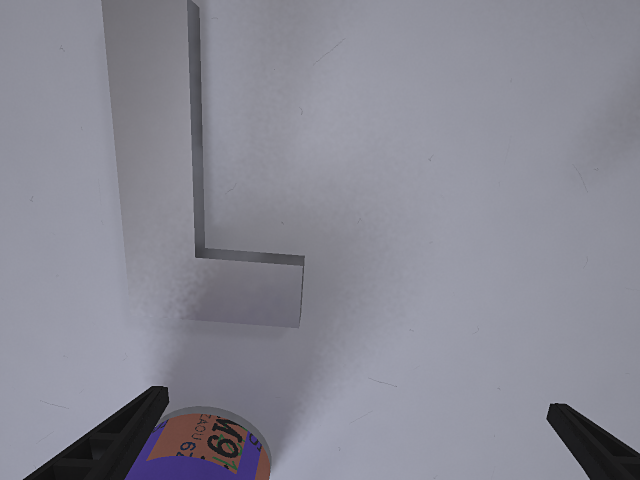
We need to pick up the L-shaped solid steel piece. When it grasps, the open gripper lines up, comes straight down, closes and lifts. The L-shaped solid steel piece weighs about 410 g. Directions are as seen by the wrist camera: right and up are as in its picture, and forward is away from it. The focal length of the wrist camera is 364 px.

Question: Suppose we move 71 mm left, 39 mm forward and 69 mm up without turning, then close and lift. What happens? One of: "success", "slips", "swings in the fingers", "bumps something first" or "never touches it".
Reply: success
